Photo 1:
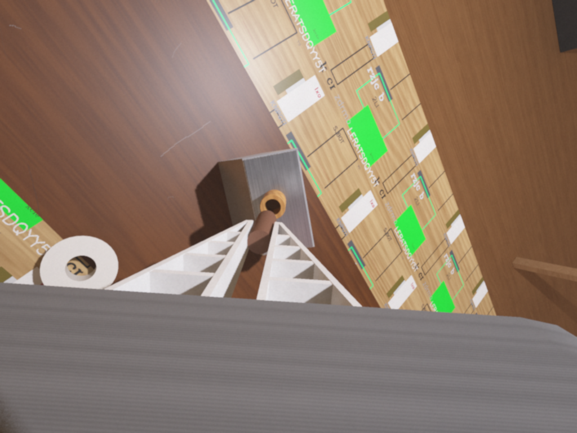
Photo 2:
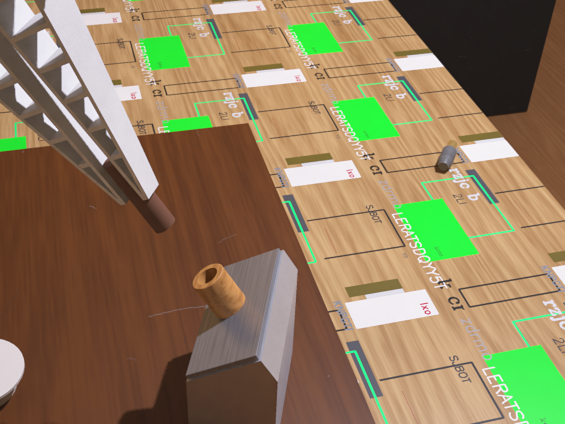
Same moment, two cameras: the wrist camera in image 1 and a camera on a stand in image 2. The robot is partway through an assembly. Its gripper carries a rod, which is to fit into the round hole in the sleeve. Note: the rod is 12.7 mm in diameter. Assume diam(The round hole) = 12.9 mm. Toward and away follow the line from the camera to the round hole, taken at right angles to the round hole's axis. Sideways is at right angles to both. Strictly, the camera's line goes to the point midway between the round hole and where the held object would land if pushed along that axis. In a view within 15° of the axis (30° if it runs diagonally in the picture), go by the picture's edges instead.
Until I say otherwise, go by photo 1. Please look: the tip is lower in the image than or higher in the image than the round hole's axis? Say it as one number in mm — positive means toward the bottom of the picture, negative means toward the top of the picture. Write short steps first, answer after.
Tip at (266, 219), round hole at (272, 207)
Gap along the axis ≈ 40.2 mm
Pushed straight in, it lands at (270, 207)
Its miss has a component of 0.0 px toward the top of the picture
Scale that way ≈ 1.26 px/mm
Offset = 0.0 / 1.26 = 0.0 mm
Answer: 0.0
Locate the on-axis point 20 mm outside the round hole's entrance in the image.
(270, 212)
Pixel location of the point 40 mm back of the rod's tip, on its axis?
(260, 238)
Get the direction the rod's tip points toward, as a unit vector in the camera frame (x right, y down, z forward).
[0.01, -0.23, 0.97]
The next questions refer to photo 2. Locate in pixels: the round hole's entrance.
(207, 276)
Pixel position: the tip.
(164, 225)
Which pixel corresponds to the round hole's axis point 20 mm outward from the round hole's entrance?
(187, 251)
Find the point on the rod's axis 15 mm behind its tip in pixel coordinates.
(148, 204)
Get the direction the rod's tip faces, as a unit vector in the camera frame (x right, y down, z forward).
[0.49, 0.72, 0.49]
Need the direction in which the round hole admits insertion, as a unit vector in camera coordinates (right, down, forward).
[0.49, 0.72, 0.49]
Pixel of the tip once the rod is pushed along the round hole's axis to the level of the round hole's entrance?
(205, 276)
